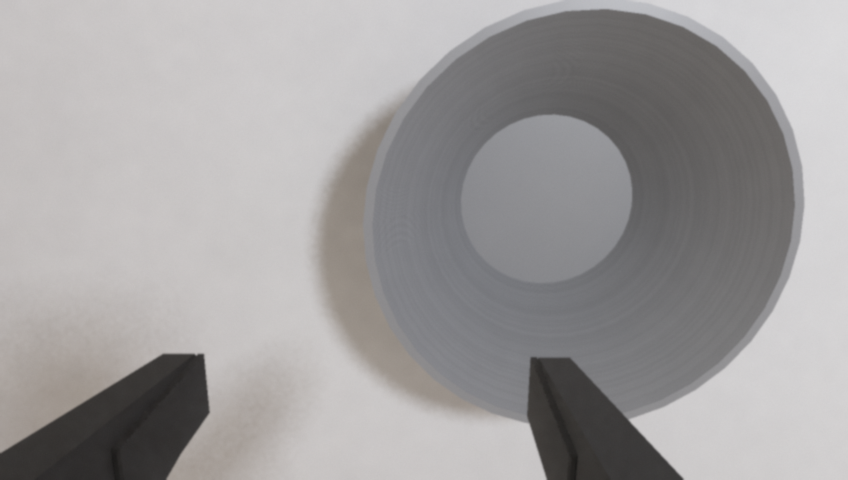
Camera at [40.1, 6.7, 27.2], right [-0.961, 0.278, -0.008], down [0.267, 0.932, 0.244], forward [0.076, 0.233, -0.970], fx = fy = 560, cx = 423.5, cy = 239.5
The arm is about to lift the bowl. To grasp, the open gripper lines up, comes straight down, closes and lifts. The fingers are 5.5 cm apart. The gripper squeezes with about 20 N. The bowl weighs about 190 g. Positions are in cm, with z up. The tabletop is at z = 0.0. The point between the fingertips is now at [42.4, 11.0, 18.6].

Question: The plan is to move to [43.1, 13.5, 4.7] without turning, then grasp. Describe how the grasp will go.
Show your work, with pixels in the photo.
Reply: Open fingertips: [339, 278] and [469, 279]
Their height above the table: 4.7 cm
Way in: clear.
The fingers overlap it by 2.2 cm from their tips.
Width at the pads: 2.0 cm
Once gripped, the pads press on it about 25° from head-on.
Weight: about 190 g
Center of mass: [558, 212], 7.5 cm horizontally from the middle of where it's gripped
That's more twist than the pads can resist.
Answer: It swings in the fingers, since they grip too far from its center of mass.
